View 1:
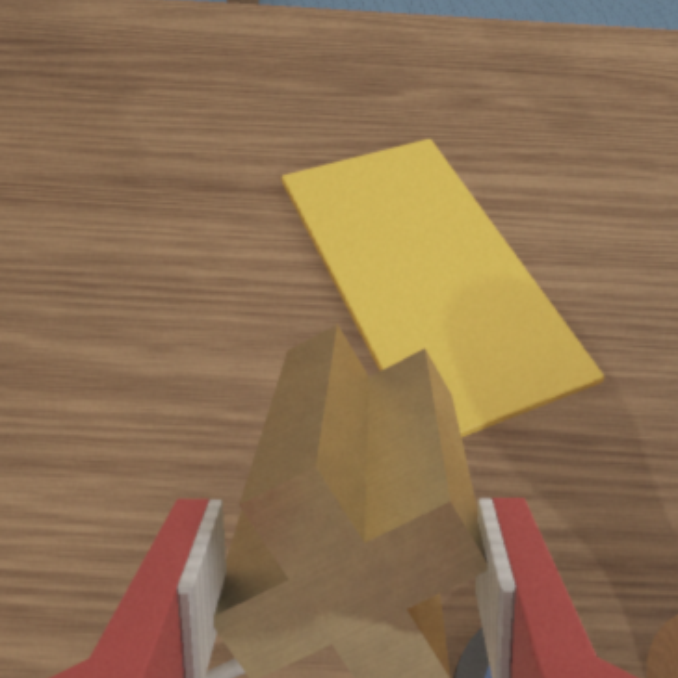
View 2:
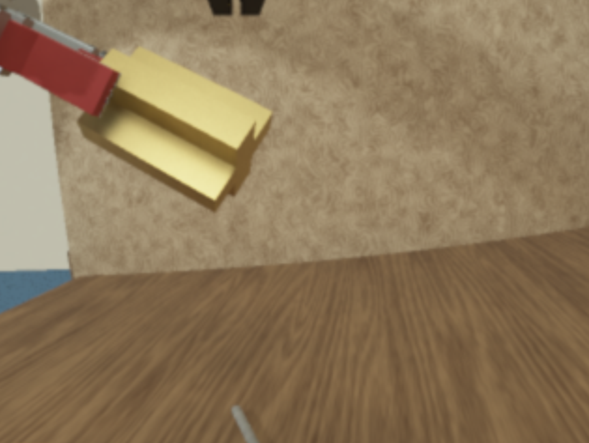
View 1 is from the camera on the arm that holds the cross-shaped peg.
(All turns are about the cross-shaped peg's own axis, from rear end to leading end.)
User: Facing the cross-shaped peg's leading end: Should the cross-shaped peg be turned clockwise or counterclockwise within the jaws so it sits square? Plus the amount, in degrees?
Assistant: counterclockwise, 29°
